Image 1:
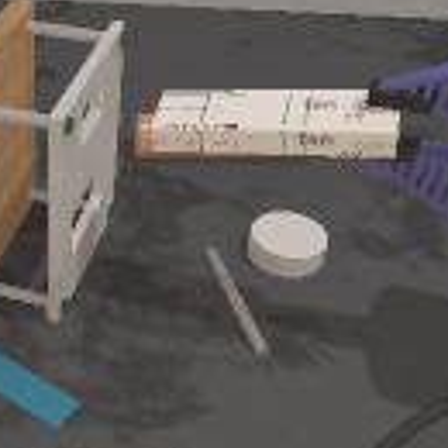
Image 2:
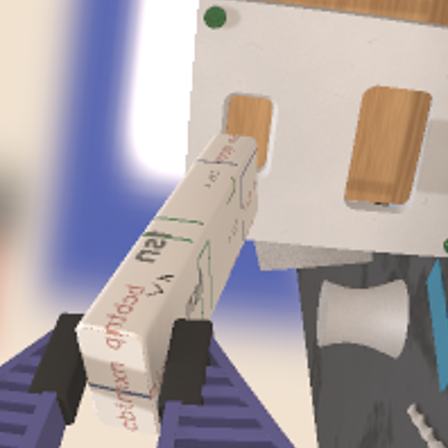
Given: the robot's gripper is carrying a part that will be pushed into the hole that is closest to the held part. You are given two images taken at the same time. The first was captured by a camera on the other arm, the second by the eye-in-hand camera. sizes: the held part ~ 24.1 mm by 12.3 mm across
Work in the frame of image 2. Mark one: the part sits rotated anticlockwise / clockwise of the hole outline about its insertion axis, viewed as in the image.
anticlockwise

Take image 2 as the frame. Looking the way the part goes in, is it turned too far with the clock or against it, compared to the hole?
Against it

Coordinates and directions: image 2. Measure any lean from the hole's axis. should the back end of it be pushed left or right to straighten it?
right

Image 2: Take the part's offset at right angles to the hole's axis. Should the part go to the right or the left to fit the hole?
It should go to the right.

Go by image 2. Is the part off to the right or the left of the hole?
It's off to the left.
